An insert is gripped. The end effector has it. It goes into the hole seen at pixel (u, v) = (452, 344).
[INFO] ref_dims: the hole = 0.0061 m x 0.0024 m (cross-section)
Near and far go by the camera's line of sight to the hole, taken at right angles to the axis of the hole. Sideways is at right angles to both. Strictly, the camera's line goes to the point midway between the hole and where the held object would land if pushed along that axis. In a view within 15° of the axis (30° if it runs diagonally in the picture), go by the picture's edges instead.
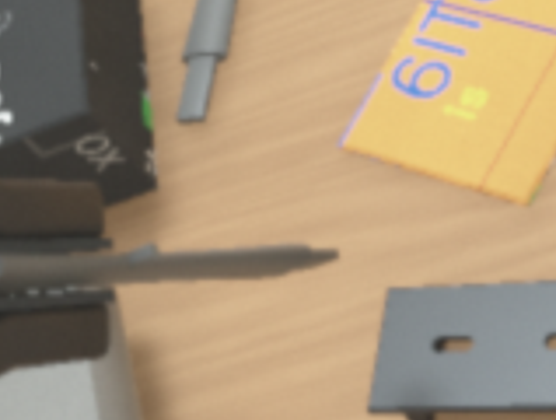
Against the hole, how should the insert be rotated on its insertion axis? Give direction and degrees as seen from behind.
Clockwise 16°

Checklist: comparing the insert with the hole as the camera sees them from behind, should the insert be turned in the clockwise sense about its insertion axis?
Yes

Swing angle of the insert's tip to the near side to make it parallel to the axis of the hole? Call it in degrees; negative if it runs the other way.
23

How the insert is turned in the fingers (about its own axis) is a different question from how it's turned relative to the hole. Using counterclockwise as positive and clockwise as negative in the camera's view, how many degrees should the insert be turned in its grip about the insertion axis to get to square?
-16°

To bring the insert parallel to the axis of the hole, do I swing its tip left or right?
left

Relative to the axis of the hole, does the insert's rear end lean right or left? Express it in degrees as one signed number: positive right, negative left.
-19

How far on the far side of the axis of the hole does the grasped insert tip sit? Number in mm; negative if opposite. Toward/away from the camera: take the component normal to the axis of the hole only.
6

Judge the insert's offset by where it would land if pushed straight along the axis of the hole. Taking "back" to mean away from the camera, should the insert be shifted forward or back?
forward

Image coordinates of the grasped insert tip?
(321, 258)

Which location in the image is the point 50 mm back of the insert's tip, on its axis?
(123, 269)

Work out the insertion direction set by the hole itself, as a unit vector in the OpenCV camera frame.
[0.43, 0.47, 0.77]

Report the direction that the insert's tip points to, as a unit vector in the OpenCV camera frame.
[0.46, -0.03, 0.89]

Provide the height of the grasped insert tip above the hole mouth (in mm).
24 mm

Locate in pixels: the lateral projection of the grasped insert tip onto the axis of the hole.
(385, 258)

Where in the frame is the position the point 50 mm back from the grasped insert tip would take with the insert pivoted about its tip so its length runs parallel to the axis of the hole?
(138, 38)

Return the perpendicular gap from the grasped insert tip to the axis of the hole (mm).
9 mm
